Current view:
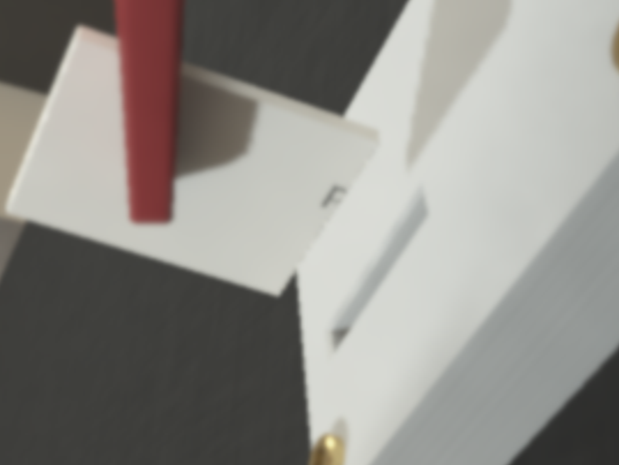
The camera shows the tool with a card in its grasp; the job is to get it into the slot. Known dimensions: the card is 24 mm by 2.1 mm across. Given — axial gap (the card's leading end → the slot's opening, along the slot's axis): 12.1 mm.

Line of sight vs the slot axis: 68 degrees
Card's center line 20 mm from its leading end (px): [151, 160]
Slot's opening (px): [372, 276]

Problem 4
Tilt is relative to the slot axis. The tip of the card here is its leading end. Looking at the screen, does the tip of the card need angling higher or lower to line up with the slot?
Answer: Higher
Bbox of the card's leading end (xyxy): [278, 130, 381, 296]
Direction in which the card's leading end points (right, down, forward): [0.93, 0.30, 0.22]
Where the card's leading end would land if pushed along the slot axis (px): [428, 244]

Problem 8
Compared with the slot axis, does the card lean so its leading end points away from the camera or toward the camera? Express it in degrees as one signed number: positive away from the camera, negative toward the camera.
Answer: +1
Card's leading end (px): [326, 217]

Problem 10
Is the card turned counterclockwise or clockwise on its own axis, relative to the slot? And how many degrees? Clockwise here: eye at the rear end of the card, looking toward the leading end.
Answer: 1 degree counterclockwise

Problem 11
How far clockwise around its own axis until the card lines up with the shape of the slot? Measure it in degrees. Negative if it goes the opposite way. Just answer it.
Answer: +1
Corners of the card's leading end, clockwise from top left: [379, 130], [381, 143], [279, 296], [278, 282]

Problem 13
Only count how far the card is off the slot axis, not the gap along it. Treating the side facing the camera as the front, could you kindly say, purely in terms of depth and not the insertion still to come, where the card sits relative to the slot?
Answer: In front of it

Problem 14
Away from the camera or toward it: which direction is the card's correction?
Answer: Away from the camera.
